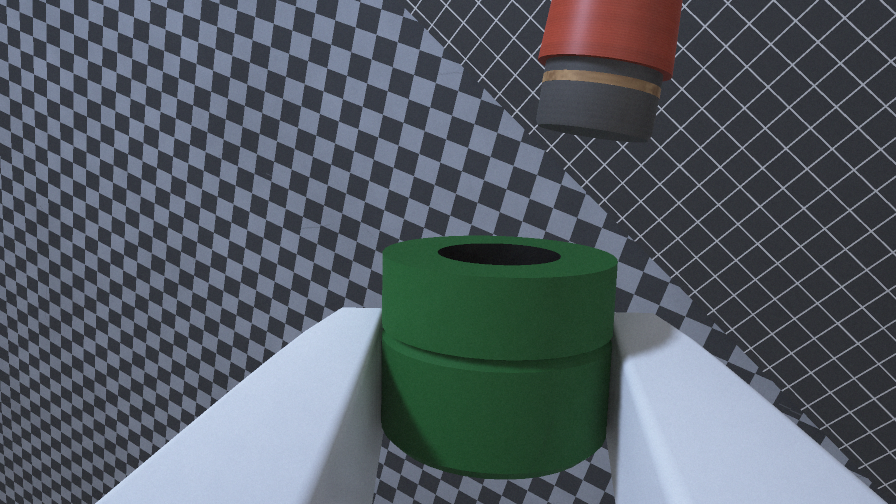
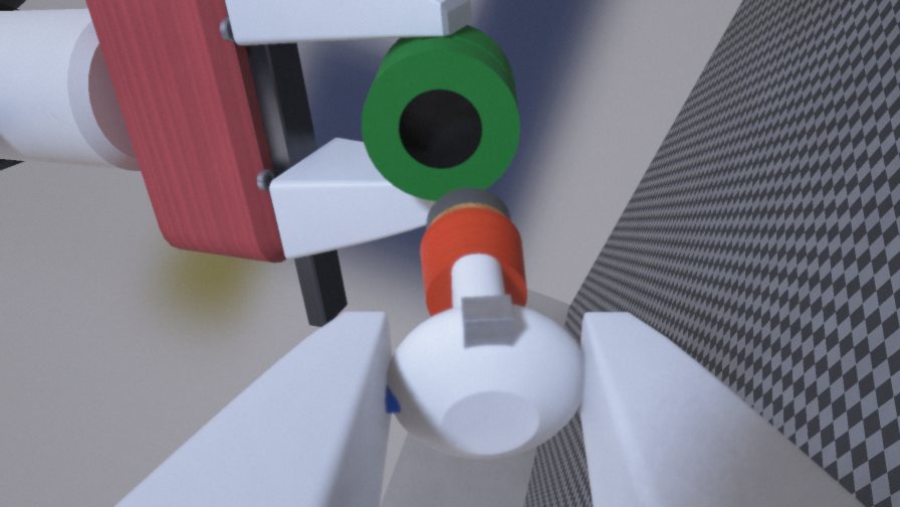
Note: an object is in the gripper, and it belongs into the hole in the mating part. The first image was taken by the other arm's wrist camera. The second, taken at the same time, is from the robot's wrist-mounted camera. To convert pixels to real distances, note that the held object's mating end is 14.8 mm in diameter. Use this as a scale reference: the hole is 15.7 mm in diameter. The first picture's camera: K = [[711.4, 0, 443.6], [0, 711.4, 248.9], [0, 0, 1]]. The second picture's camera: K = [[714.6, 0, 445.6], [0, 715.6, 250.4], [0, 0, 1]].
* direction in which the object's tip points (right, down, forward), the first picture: [-0.16, 0.98, 0.11]
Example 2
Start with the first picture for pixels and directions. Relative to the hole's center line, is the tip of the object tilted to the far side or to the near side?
near side
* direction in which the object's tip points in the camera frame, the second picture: [-0.04, -0.61, 0.79]
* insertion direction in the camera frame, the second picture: [0.04, -0.50, 0.86]
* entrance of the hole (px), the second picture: (440, 130)
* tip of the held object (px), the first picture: (592, 133)
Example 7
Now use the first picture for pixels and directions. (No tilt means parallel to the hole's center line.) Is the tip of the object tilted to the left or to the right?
The tip is tilted to the left.
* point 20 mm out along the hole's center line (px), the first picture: (505, 93)
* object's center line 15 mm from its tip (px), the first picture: (613, 15)
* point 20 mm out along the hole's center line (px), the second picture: (433, 174)
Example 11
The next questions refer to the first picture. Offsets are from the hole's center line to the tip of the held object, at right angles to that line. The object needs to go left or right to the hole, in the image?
Left
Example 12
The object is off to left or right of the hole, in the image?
Right
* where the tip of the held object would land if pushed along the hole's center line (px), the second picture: (469, 184)
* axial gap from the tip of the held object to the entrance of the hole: 15.4 mm
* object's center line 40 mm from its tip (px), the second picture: (487, 397)
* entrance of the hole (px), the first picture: (498, 253)
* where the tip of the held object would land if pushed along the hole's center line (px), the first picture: (585, 250)
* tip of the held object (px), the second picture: (468, 221)
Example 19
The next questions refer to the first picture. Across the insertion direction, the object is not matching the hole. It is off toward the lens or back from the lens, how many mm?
Back from the lens, 5.3 mm.
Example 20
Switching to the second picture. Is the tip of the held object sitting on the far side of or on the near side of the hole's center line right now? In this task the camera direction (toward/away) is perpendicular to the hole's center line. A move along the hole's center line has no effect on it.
far side
